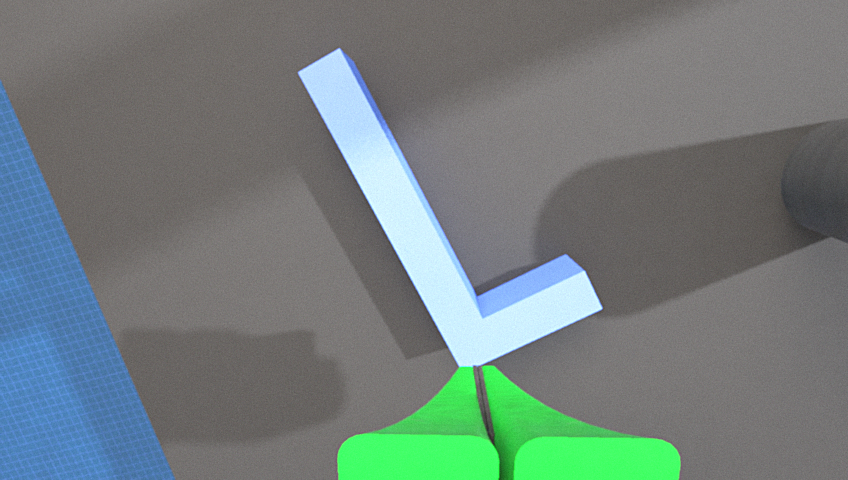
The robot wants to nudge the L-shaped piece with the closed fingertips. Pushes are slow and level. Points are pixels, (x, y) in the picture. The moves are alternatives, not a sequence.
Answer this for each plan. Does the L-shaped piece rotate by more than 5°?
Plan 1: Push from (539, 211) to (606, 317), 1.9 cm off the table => Yes.
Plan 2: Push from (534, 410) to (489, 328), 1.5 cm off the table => No.
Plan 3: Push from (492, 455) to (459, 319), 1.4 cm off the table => No.
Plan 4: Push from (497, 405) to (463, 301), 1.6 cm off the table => No.
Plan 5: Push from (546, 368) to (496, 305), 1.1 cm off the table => No.
